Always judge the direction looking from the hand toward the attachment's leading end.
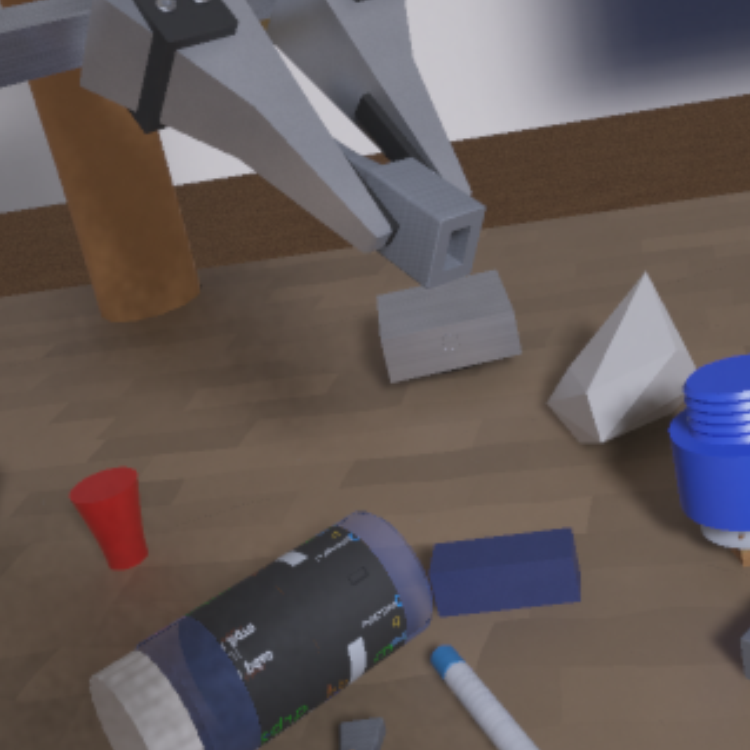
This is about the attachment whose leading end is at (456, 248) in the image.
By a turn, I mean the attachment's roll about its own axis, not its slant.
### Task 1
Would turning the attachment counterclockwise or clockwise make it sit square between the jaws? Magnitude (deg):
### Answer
Clockwise, 6 degrees
